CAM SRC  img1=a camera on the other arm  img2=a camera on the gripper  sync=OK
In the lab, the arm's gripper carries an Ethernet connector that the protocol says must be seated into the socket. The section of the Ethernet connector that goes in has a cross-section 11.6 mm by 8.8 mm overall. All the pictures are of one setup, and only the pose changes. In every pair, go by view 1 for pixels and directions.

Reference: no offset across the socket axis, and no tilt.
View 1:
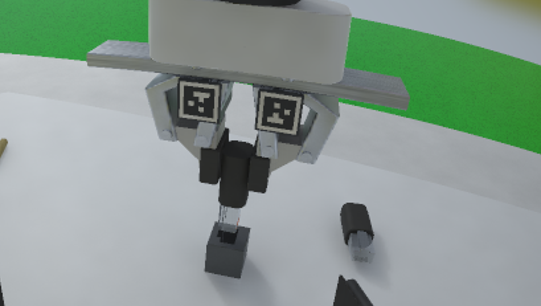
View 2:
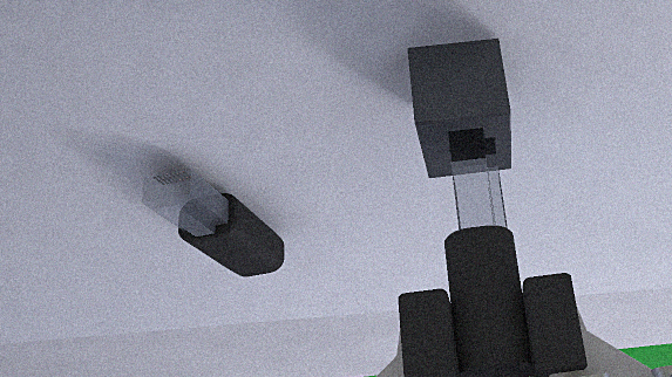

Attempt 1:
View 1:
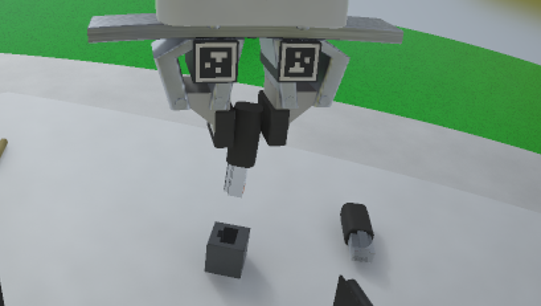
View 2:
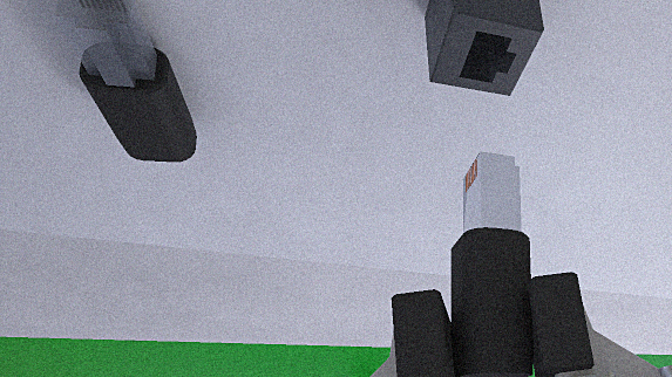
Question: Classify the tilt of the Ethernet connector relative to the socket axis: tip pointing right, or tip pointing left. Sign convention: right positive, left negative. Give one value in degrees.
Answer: -3
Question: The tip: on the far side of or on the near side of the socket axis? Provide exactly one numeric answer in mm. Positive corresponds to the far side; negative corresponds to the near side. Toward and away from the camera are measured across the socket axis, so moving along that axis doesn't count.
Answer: +4.0
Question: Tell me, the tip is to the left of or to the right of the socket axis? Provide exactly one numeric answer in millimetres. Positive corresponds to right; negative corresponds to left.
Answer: +0.9
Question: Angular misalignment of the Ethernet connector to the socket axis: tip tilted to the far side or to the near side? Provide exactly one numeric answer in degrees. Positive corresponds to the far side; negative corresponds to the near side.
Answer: -8
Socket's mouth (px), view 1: (229,235)

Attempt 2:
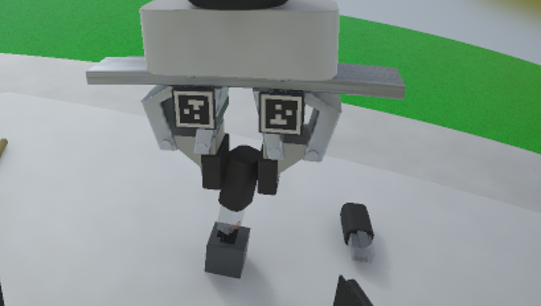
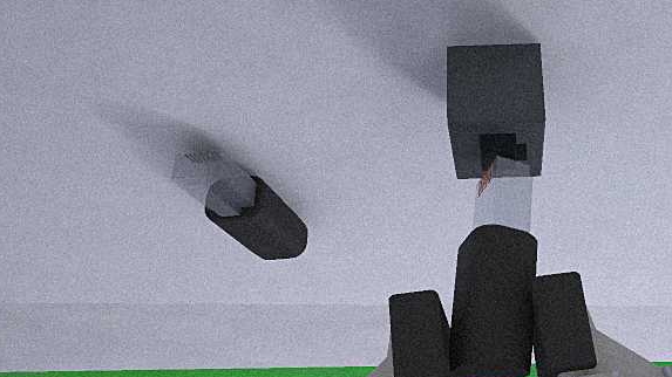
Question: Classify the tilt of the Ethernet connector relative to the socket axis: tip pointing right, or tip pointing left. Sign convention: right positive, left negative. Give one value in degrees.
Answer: -6
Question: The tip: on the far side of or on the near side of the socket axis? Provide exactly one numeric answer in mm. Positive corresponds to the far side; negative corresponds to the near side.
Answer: +1.4
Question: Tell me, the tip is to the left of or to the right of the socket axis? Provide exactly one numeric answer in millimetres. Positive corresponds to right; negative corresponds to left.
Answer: -0.5
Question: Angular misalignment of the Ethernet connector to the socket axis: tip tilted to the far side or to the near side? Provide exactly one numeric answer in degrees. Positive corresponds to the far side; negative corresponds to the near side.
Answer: +1
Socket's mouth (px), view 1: (229,235)

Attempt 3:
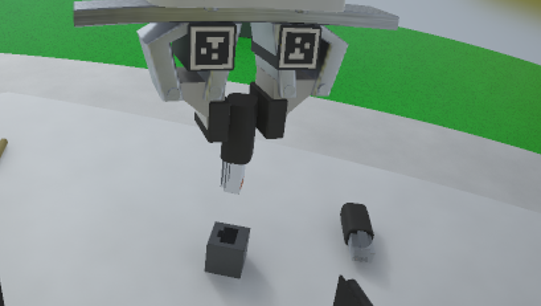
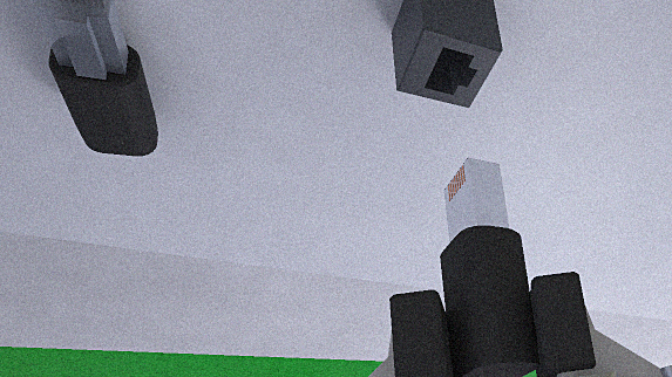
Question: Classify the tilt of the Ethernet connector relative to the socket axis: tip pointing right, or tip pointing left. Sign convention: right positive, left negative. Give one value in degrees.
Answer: 0
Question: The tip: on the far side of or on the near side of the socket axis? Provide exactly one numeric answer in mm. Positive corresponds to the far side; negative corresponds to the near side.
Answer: -3.5
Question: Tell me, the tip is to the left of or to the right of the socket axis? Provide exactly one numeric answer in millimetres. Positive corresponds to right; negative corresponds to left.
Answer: -0.3
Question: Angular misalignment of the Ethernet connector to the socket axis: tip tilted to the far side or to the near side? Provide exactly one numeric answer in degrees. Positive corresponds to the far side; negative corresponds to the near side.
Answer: -2
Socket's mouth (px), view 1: (229,235)
